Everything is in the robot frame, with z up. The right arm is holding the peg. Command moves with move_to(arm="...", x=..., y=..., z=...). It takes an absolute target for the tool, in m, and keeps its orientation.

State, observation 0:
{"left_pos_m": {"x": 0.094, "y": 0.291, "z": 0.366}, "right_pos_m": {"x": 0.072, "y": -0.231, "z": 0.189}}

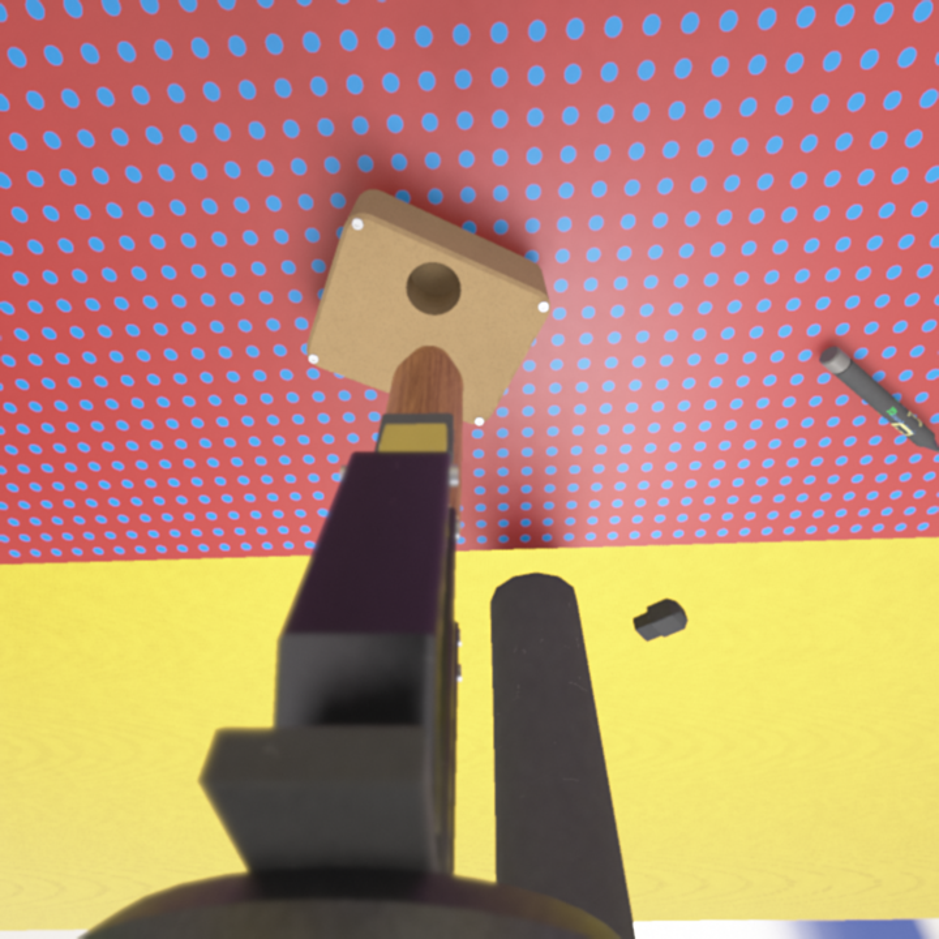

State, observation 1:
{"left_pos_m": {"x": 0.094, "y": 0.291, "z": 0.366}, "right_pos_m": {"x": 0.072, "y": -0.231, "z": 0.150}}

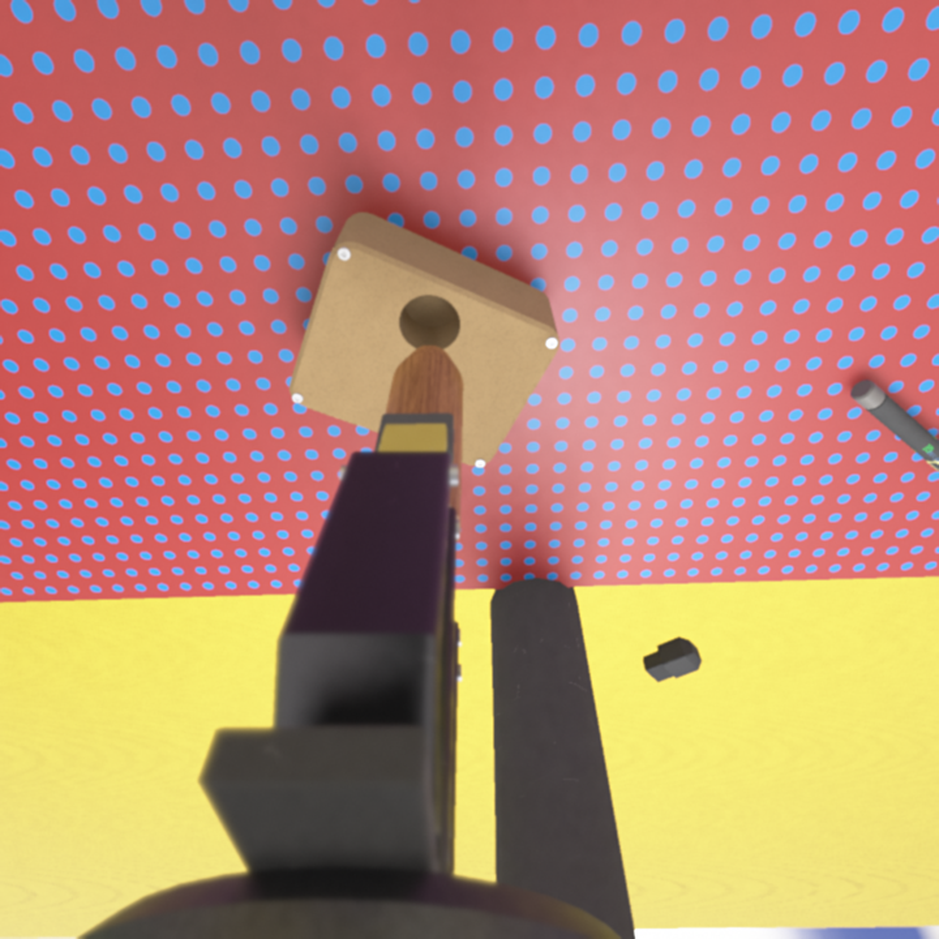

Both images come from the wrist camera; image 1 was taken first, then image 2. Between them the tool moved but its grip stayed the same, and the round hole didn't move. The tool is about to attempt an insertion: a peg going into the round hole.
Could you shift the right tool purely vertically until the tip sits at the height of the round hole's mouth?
move_to(arm="right", x=0.072, y=-0.231, z=0.113)
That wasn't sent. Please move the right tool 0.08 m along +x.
move_to(arm="right", x=0.152, y=-0.231, z=0.150)
